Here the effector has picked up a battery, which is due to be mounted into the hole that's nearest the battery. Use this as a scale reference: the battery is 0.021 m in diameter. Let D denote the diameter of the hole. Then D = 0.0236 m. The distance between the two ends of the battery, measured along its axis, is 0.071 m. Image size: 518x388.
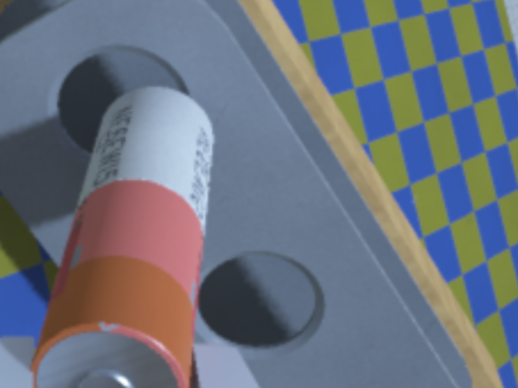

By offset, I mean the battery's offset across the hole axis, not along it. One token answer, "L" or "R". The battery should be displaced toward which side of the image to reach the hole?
L
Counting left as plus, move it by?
7.4 mm
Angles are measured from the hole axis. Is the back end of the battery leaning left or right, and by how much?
Left, 3°
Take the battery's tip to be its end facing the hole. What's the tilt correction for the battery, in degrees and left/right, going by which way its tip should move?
3° left
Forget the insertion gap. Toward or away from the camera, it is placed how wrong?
Too far away from the camera
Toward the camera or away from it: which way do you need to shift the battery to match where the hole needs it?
Toward
